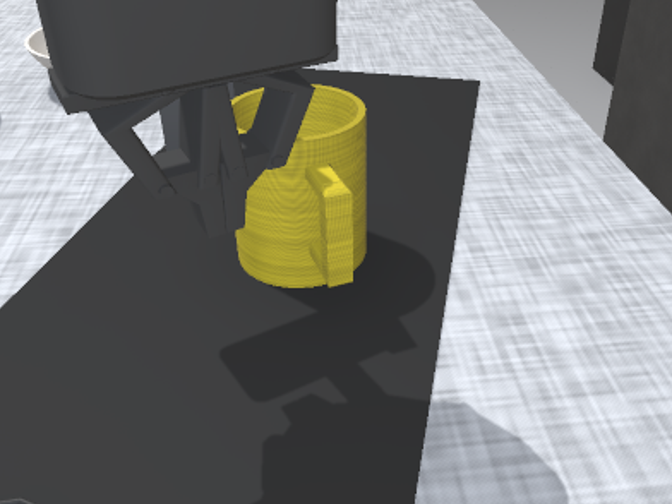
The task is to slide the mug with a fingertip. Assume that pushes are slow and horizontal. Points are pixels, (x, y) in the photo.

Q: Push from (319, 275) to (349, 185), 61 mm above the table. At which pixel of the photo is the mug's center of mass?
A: (302, 198)

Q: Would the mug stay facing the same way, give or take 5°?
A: No.
